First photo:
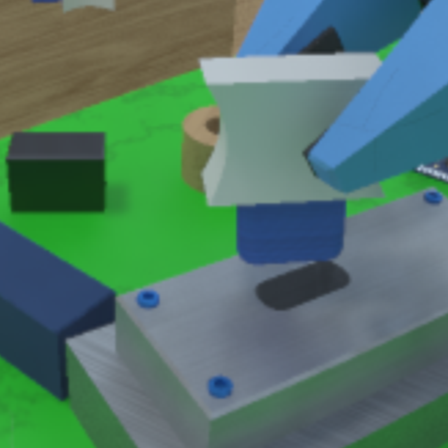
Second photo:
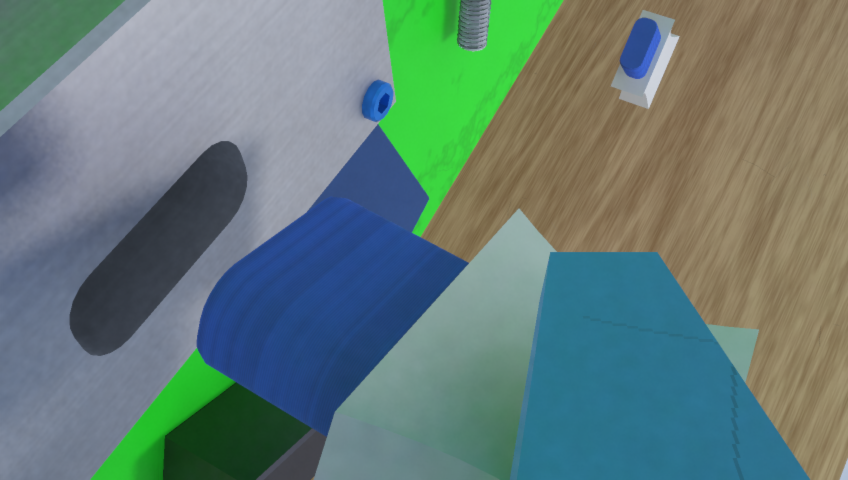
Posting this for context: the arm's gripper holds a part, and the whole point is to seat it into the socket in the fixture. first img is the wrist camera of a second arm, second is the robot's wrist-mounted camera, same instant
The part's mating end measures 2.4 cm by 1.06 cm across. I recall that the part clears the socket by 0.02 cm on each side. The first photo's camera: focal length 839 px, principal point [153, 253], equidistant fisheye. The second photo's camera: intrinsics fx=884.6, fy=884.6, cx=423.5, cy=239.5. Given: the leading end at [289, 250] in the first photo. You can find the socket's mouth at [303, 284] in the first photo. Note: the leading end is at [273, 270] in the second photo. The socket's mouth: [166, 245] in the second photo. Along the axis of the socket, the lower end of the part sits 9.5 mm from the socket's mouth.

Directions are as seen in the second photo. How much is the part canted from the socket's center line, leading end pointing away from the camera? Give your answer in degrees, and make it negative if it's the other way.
-7
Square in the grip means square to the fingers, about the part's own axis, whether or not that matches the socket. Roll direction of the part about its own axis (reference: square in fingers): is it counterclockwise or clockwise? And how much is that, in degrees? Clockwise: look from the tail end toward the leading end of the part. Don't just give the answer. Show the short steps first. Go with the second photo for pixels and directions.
Across its leading end, its midline runs from [264, 309] to [282, 229]
Square in the fingers, that would run from [278, 294] to [268, 243]
So it's rolled about 27° clockwise
Final answer: 27° clockwise
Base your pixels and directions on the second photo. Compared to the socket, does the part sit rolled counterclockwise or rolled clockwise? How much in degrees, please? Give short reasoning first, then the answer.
Across its leading end, its midline runs from [264, 309] to [282, 229]
Matched to the socket, that would run from [278, 294] to [268, 243]
So it's rolled about 27° clockwise
Final answer: 27° clockwise
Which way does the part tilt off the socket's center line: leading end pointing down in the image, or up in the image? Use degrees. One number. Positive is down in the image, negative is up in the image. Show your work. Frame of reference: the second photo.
Leading end at [273, 270]
20 mm back along its center line: [452, 371]
If it were straight, that would be at [453, 358]
The difference has a component of 11.5 px down in the image
At about 11.15 px/mm, that's 11.5 / 11.15 = 1.0 mm
Its tail end leans asin(1.0 / 20) = 3° that way, so its leading end points up in the image
Final answer: -3
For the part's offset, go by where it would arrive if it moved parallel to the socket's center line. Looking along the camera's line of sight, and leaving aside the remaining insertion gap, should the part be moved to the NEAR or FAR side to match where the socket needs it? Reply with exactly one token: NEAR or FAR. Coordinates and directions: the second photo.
NEAR
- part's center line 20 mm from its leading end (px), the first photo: [292, 170]
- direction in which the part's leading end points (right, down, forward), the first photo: [0.05, 0.85, 0.52]
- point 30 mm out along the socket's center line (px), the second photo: [436, 381]
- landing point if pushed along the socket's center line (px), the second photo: [198, 233]
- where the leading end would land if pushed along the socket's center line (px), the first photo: [284, 283]
